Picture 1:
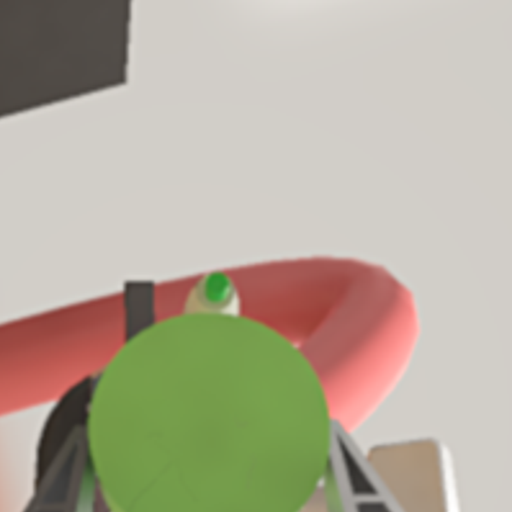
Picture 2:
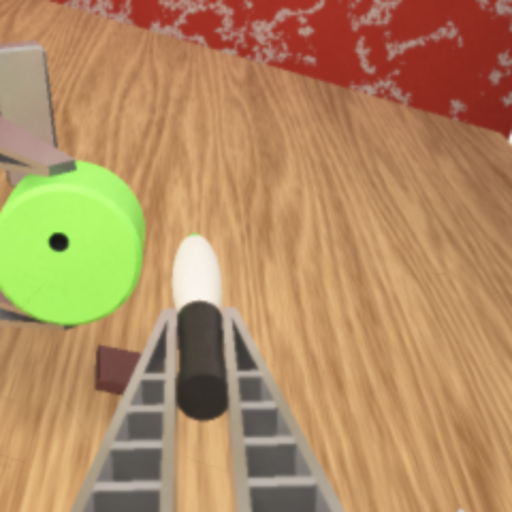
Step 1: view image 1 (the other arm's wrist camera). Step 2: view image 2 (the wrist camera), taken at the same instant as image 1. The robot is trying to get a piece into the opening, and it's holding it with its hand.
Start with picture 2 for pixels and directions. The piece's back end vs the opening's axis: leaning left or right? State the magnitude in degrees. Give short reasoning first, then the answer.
Leading end at (194, 241)
50 mm back along its center line: (200, 334)
If it were straight, that would be at (196, 330)
The difference has a component of 4.1 px right
At about 5.05 px/mm, that's 4.1 / 5.05 = 0.8 mm
Its back end leans asin(0.8 / 50) = 1° that way, so its leading end points left
=> 1 degree right
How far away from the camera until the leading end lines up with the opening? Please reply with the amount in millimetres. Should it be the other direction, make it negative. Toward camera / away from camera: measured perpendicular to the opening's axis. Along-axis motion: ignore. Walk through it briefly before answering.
Picture 2: leading end at (194, 241), opening at (58, 242)
Picture 1: leading end at (217, 282), opening at (230, 460)
Let g be the gap along the axis, d the offset away from picture 2's camera, and s the offset to the right in picture 2
s ≈ 32.7 mm
In picture 2 it looks -11.2 mm out along the axis: 0.37 g + 0.91 d - 0.17 s = -11.2
In picture 1 it looks -12.2 mm across the axis (right is positive): -0.85 d - 0.53 s = -12.2
Solving: g = -0.4 mm, d = -6.0 mm
=> 6.0
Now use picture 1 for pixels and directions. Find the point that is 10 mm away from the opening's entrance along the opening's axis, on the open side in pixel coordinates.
(226, 471)
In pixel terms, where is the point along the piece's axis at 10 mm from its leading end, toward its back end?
(213, 299)
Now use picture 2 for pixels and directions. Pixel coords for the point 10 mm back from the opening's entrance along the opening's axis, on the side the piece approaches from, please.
(53, 257)
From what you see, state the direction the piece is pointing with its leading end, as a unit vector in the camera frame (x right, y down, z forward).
[-0.02, -0.42, 0.91]
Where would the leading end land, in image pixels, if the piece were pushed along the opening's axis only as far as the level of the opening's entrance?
(194, 241)
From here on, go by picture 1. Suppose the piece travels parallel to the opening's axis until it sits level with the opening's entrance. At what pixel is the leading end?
(217, 281)
